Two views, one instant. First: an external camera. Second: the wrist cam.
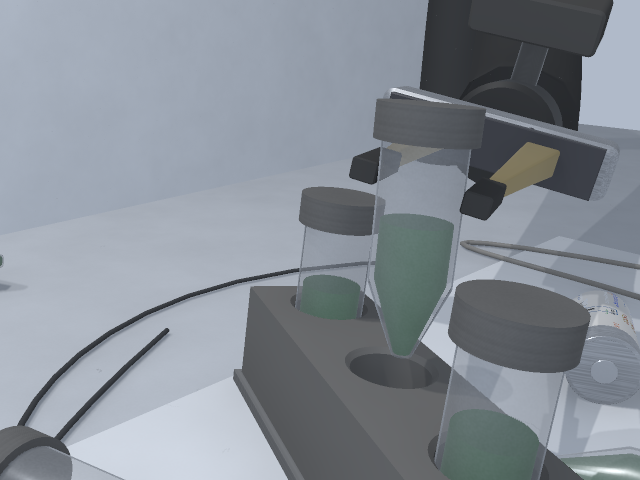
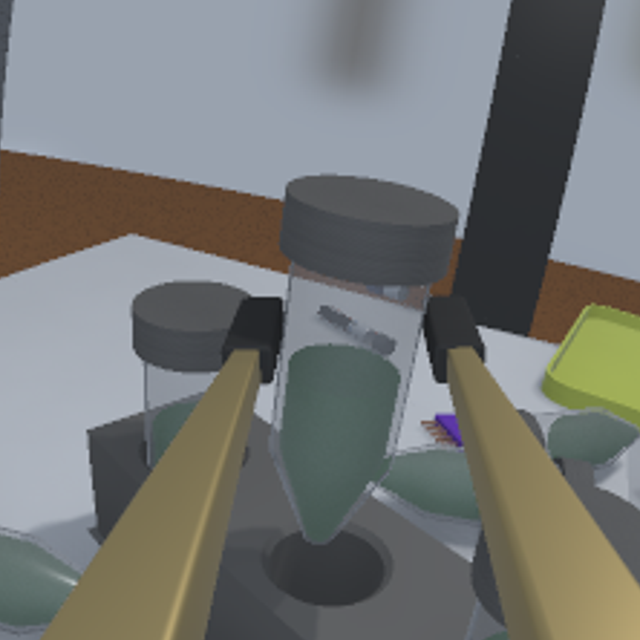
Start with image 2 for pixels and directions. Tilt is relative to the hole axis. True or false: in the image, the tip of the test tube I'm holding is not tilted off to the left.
False
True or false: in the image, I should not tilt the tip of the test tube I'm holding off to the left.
True
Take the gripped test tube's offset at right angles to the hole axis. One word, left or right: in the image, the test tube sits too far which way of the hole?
left
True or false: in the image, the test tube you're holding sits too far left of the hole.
True
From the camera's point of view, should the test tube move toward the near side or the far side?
Toward the near side.
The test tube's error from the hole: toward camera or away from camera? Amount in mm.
Away from camera, 1.6 mm.
